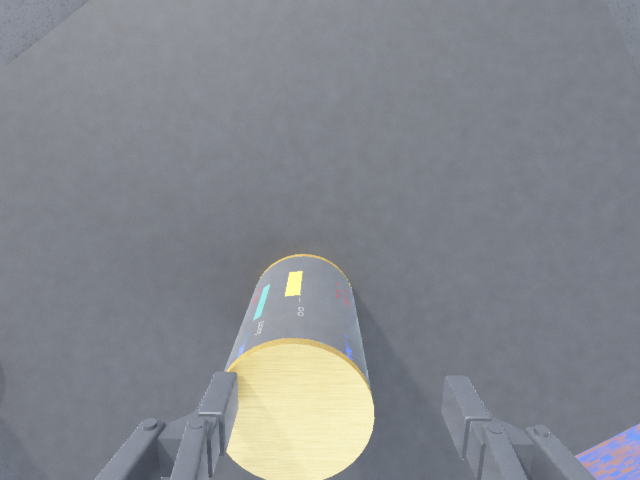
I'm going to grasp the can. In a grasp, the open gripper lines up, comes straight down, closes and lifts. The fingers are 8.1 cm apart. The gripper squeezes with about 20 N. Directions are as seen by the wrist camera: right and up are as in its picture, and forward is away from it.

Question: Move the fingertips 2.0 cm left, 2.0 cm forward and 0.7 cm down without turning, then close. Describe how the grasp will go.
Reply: It's held firmly, and lifts cleanly.

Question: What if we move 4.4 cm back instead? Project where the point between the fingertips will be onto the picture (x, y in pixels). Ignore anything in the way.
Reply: (347, 441)

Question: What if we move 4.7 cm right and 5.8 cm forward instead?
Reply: (426, 356)
